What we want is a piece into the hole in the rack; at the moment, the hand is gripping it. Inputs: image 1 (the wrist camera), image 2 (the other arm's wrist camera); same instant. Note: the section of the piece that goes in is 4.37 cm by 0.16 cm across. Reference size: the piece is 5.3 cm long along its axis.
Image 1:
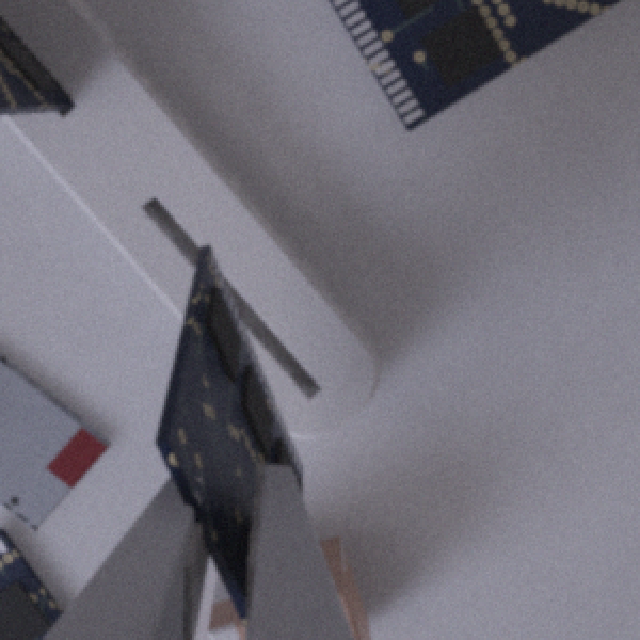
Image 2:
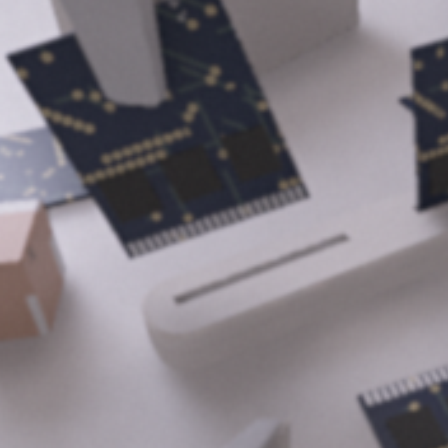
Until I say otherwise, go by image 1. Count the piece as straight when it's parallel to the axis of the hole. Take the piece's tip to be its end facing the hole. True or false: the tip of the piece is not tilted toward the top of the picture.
False

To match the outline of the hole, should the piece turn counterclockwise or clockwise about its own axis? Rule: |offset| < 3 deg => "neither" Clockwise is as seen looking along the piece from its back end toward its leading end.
counterclockwise

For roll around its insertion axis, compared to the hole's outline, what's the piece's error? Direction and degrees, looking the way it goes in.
Clockwise 21°

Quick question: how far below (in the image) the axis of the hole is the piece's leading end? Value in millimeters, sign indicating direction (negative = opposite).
7.3

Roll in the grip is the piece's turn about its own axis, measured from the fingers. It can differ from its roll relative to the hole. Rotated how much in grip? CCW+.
+21°

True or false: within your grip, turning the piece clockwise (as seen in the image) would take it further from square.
False

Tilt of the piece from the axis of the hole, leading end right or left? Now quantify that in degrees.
0 deg
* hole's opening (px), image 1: (233, 299)
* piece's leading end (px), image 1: (254, 361)
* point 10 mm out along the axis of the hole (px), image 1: (229, 311)
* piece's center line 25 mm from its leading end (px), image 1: (246, 451)
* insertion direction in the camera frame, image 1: [-0.02, -0.16, 0.99]
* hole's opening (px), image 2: (265, 266)
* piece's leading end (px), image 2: (220, 227)
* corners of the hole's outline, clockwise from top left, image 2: (173, 297), (345, 232), (350, 238), (177, 304)
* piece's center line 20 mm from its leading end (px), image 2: (182, 155)
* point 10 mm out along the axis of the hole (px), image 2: (259, 234)
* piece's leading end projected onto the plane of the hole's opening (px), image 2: (230, 275)
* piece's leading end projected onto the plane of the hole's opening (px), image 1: (258, 340)
